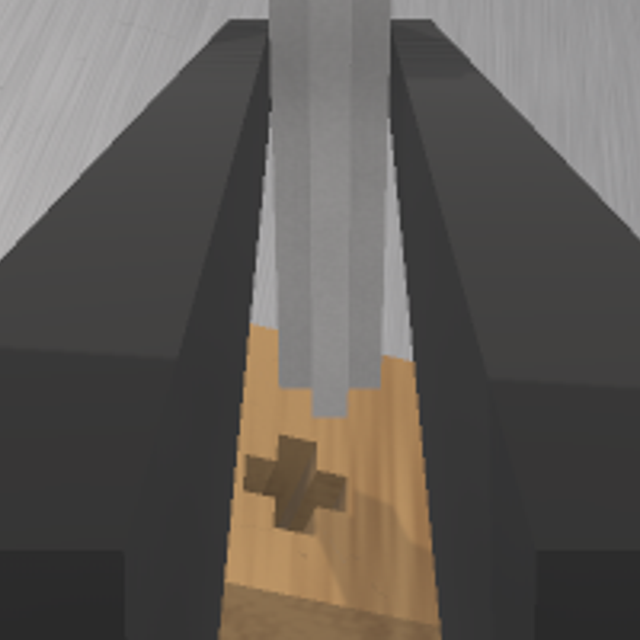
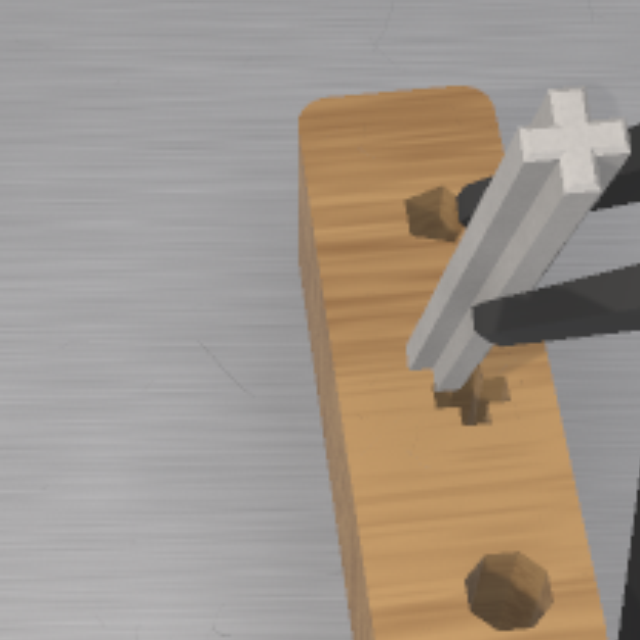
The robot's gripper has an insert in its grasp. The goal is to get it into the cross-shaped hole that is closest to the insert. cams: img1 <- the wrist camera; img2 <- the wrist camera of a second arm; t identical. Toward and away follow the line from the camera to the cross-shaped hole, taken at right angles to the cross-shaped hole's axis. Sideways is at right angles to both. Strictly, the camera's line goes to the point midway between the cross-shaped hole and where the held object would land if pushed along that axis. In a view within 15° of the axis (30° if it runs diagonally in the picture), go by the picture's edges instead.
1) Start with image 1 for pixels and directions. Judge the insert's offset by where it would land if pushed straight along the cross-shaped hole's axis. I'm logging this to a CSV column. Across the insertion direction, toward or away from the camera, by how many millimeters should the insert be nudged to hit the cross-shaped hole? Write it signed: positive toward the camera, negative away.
6

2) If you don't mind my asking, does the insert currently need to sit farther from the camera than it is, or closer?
closer

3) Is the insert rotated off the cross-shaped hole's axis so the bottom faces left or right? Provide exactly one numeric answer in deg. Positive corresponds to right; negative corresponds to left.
16

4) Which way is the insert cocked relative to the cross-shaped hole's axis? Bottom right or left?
right

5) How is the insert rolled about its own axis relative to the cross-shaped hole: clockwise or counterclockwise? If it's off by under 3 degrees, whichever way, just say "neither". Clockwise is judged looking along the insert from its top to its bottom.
neither

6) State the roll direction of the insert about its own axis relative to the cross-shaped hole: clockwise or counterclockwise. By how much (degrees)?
counterclockwise, 1 degree

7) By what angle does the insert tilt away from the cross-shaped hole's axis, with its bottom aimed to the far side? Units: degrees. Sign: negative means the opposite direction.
8

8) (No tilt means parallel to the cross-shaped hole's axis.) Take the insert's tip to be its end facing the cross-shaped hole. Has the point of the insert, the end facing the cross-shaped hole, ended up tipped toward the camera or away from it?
Away from it
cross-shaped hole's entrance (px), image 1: (296, 483)
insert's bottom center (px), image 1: (330, 378)
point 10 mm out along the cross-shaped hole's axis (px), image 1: (321, 430)
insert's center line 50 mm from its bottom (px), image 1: (330, 54)
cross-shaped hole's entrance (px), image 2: (471, 392)
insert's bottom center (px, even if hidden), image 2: (442, 356)
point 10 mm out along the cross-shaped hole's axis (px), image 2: (476, 361)
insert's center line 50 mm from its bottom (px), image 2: (501, 260)
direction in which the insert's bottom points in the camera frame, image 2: [-0.08, 0.12, 0.99]
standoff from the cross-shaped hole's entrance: 12 mm
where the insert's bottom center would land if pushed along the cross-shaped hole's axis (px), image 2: (436, 394)
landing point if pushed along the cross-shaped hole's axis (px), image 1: (299, 442)

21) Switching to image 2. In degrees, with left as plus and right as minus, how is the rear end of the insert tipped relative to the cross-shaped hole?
-7°

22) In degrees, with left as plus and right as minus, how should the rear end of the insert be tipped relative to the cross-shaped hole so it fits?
+7°

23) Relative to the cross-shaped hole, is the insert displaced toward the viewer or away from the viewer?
Toward the viewer
